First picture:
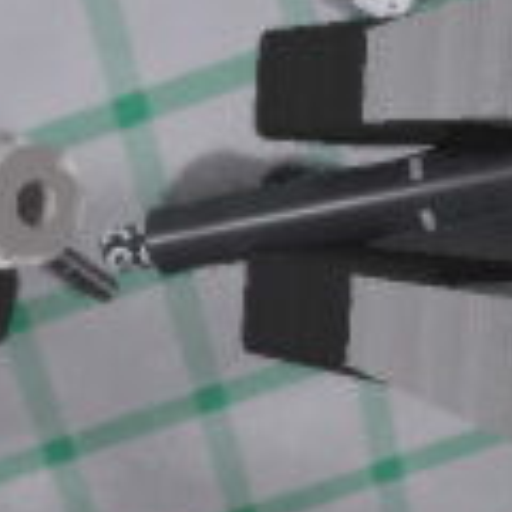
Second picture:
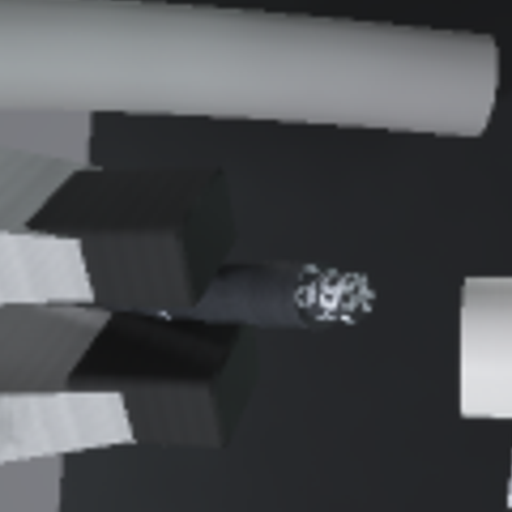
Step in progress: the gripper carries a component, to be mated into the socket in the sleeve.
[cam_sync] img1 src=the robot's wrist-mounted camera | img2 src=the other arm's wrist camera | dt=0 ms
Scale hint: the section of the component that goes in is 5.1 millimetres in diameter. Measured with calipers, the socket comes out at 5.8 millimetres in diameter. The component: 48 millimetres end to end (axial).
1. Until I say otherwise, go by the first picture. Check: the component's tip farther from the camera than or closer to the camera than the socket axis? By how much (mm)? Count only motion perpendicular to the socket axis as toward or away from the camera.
farther, 2.7 mm
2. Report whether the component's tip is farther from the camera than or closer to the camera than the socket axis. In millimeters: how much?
farther, 2.7 mm
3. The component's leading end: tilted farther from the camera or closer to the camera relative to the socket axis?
closer
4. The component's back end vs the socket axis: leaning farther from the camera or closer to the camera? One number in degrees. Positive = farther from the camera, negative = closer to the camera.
28
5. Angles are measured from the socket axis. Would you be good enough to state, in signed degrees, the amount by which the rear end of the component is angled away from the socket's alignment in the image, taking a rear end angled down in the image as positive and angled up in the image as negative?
-19°
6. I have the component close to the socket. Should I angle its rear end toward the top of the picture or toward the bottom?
Bottom
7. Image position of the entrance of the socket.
(36, 204)
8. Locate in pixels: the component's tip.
(109, 251)
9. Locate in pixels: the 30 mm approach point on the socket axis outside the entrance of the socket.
(223, 226)
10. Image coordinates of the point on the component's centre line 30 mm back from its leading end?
(403, 195)
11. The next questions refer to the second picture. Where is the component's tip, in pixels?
(358, 297)
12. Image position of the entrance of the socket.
(465, 346)
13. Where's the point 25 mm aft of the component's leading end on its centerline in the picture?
(209, 291)
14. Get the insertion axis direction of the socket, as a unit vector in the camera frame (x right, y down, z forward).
[0.98, 0.02, -0.21]
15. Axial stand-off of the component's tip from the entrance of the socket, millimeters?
11.2 mm
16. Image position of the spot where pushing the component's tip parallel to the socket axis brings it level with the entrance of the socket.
(466, 298)
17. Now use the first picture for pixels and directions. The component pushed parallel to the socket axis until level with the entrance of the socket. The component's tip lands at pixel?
(49, 241)
